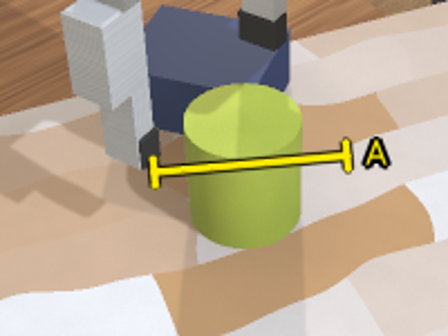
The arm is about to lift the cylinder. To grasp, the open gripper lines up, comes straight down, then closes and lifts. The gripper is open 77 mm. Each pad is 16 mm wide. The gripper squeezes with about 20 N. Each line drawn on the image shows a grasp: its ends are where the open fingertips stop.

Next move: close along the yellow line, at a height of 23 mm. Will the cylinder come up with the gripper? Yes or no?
Yes
